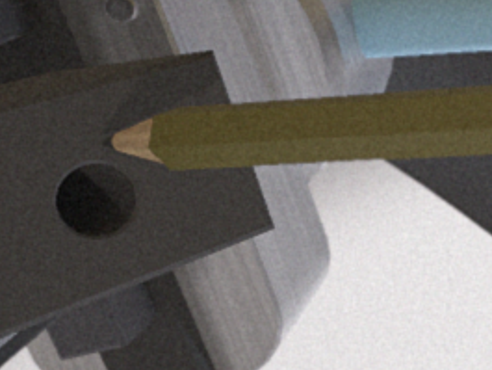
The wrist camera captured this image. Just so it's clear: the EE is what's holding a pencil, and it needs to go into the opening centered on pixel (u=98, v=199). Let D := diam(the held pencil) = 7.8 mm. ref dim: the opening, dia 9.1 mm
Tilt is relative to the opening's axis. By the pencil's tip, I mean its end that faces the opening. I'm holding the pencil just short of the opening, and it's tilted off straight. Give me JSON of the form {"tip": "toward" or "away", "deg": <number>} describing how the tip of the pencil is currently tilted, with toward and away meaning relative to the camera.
{"tip": "toward", "deg": 15}
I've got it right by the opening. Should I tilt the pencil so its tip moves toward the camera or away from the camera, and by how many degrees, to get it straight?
Tip away from the camera, 15°
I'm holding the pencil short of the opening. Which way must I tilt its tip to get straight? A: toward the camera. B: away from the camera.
B
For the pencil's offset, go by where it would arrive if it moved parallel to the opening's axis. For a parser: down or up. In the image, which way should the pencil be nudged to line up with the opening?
down
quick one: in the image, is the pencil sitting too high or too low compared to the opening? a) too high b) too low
a
